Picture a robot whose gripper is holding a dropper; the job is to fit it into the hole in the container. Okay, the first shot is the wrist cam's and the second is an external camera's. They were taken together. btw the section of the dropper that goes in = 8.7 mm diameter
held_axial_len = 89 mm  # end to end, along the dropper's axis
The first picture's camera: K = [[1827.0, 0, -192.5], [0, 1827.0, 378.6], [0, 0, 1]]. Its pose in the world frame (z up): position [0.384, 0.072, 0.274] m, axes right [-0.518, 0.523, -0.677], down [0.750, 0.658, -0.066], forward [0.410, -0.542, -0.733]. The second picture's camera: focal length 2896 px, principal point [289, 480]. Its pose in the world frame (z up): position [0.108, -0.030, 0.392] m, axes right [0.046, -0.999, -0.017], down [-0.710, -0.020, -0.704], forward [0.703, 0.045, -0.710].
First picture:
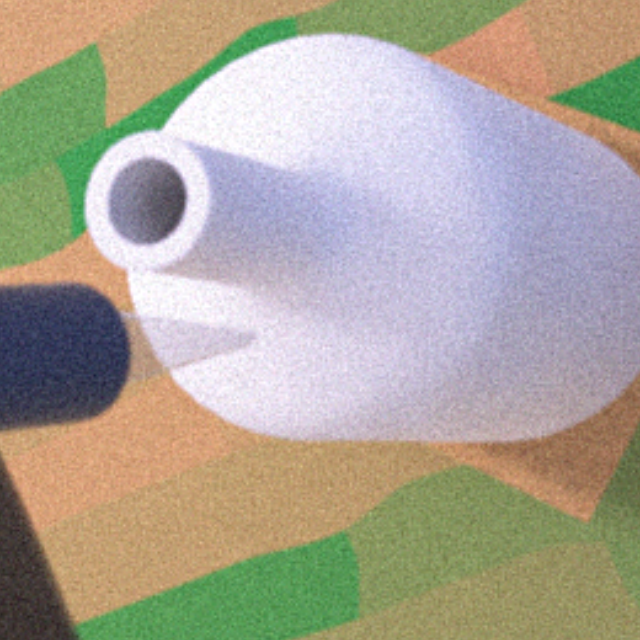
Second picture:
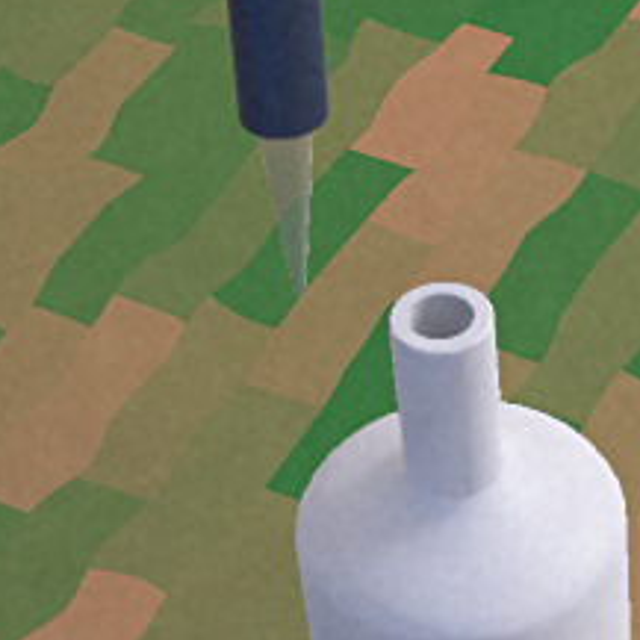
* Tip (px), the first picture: [249, 337]
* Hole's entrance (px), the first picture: [146, 201]
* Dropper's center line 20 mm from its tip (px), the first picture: [142, 346]
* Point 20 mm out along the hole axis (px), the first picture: [56, 181]
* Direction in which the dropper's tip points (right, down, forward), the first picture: [0.70, -0.06, 0.72]
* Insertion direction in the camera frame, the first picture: [0.62, 0.03, 0.79]
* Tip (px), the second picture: [299, 294]
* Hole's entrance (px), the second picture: [440, 316]
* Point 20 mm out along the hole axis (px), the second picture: [431, 216]
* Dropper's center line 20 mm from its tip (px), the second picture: [289, 182]
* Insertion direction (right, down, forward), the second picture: [0.10, 0.69, 0.72]
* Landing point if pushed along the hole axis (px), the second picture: [302, 312]
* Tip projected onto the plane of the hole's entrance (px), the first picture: [264, 339]
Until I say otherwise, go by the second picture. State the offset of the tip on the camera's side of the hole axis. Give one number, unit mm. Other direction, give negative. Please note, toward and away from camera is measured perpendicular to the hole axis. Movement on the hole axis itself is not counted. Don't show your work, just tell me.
-4
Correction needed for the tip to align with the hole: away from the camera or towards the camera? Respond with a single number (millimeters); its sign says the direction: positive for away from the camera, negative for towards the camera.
-4
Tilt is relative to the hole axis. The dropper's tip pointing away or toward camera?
toward
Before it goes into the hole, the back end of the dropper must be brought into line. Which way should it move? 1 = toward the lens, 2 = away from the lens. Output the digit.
1
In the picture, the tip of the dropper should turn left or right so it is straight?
right
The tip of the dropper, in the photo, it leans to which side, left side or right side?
left
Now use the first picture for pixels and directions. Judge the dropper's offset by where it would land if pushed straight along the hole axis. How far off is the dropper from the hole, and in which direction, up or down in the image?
13 mm down
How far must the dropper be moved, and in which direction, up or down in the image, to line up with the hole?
13 mm up
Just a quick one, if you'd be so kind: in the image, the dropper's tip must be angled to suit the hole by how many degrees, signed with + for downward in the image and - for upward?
+6°
